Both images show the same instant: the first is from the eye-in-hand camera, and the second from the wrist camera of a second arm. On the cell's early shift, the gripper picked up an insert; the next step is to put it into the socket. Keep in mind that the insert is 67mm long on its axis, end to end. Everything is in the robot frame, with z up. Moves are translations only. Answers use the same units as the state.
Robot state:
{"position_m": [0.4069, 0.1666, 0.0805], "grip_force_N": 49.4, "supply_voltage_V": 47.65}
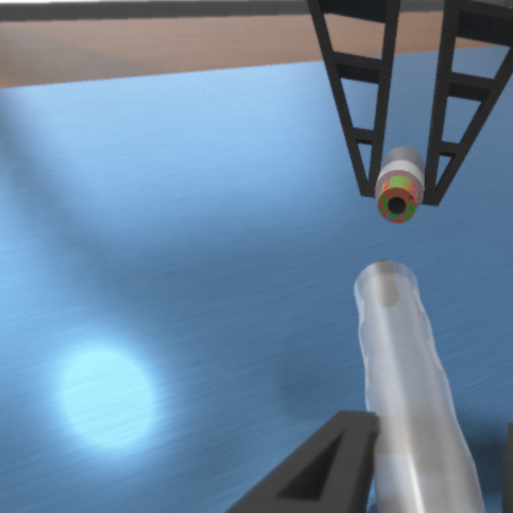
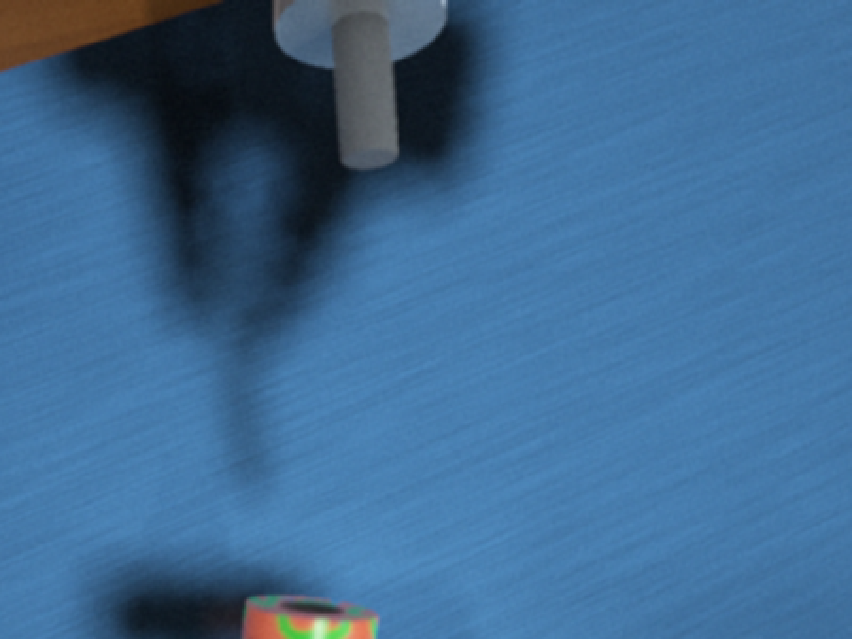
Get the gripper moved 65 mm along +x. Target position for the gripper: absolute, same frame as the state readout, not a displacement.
[0.4719, 0.1666, 0.0805]
